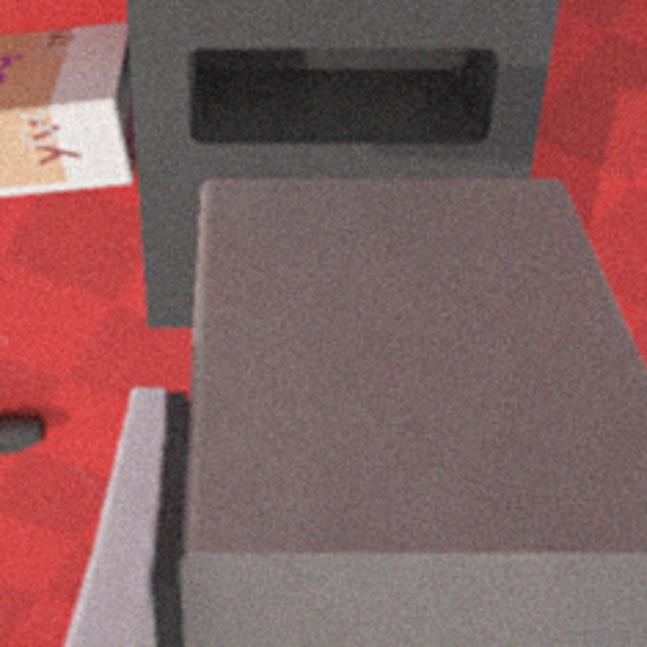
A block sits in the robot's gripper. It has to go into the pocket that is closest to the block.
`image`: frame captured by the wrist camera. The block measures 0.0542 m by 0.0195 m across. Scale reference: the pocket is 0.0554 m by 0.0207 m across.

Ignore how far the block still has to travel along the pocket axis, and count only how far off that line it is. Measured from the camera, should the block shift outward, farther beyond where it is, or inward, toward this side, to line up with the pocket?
Inward
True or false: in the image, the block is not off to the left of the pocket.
True
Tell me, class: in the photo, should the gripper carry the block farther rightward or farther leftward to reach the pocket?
It should carry it farther leftward.
